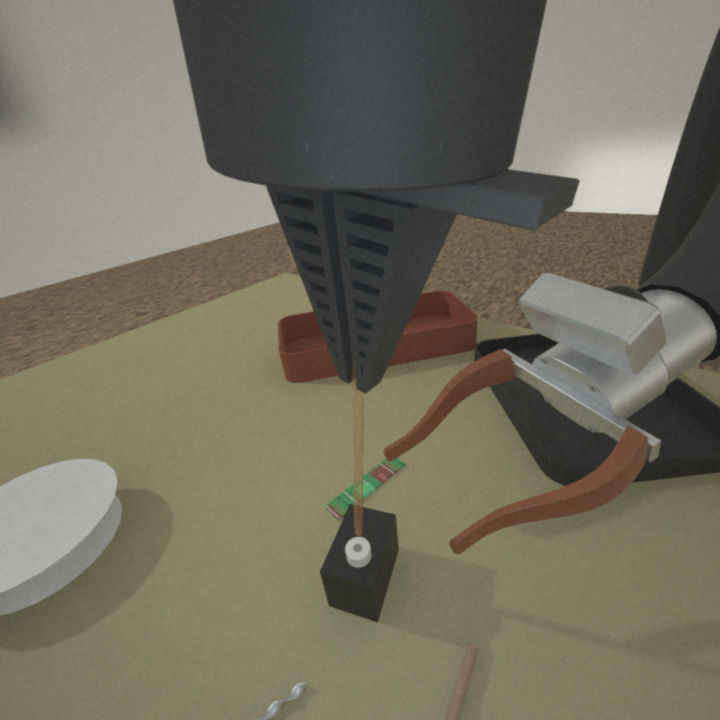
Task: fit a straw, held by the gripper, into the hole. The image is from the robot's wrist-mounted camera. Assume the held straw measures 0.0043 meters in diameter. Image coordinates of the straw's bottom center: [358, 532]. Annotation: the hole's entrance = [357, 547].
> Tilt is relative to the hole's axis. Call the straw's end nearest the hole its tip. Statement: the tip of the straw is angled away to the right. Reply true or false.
false

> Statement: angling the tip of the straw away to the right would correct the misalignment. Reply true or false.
true

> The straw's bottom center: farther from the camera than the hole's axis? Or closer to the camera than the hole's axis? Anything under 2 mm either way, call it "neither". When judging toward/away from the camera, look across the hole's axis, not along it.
Farther

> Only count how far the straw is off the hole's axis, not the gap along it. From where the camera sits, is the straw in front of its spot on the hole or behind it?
behind

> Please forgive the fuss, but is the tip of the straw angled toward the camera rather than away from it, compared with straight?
No

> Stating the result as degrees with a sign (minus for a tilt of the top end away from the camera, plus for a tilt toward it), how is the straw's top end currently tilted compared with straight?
+7°
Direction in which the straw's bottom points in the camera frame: [0.00, 0.80, 0.59]
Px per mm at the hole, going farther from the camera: 1.7
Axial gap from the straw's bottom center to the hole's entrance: 2.8 mm
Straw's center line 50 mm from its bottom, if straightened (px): [347, 465]
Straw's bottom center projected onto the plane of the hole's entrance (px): [359, 535]
